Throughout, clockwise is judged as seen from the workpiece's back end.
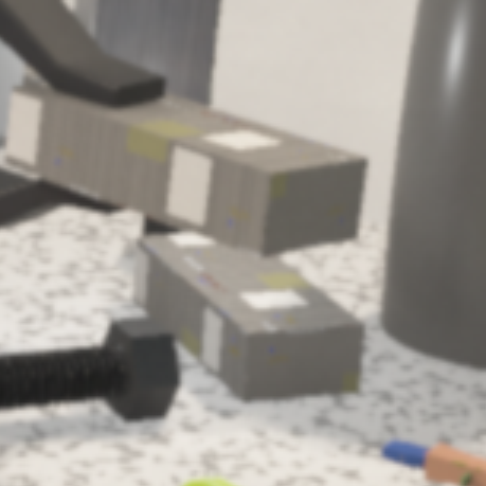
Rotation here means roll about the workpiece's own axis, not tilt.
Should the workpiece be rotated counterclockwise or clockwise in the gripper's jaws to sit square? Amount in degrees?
3° clockwise
